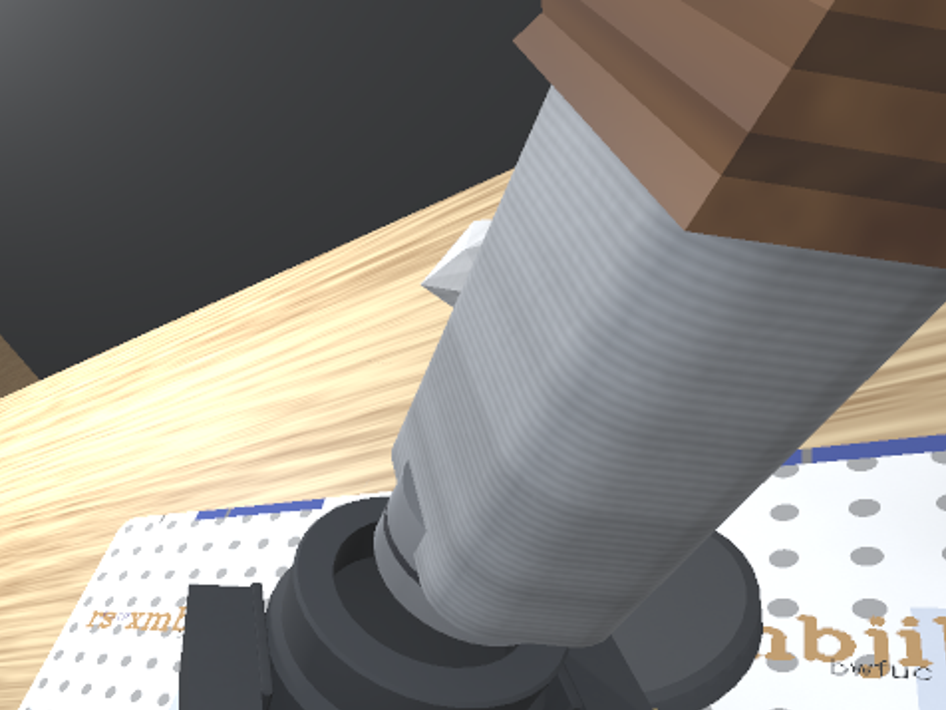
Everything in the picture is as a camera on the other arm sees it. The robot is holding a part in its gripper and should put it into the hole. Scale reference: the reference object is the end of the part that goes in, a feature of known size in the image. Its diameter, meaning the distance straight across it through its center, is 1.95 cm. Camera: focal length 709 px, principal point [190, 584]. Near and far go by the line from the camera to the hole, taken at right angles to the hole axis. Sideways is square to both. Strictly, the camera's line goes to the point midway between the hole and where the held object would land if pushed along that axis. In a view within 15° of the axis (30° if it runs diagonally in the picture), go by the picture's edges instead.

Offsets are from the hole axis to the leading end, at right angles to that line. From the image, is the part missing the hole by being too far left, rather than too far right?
No
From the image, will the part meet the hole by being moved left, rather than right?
Yes
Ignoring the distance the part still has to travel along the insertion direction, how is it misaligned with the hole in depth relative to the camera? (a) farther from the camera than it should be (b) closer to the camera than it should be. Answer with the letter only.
a
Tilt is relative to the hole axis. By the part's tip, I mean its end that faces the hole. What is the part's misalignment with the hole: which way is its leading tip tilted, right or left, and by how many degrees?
Left, 3.4 degrees
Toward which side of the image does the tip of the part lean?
Left
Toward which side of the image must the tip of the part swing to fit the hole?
Right
